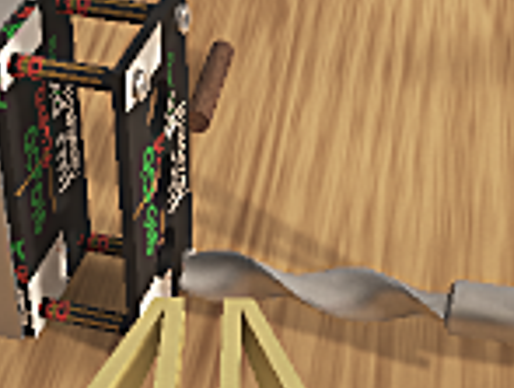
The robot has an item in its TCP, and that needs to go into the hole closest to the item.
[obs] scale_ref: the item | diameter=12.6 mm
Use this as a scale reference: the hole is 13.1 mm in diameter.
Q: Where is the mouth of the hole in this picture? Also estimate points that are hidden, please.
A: (165, 252)

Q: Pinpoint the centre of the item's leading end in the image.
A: (187, 271)

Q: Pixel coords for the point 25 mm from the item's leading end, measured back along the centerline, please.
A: (290, 285)

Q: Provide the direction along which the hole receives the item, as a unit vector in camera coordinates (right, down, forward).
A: [-0.93, -0.20, 0.30]

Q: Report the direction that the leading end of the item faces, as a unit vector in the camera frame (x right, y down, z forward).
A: [-0.94, -0.14, 0.32]

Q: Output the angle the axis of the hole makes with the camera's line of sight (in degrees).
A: 74

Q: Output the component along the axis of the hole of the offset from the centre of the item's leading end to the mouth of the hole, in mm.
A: 6

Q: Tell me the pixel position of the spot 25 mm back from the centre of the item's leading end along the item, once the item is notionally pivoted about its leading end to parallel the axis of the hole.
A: (290, 292)

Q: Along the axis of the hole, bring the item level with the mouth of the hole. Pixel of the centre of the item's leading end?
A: (165, 267)

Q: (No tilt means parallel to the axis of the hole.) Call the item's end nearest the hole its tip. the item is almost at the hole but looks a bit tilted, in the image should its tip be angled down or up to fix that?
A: its tip should be angled up.

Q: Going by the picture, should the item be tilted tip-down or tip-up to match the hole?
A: tip-up

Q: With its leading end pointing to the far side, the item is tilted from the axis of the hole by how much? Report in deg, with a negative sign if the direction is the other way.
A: 1

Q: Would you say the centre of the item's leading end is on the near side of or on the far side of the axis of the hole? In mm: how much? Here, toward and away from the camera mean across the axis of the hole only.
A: Unclear from this view: somewhere between 3 mm to the near side and 10 mm to the far side. A closer look or another angle would help.
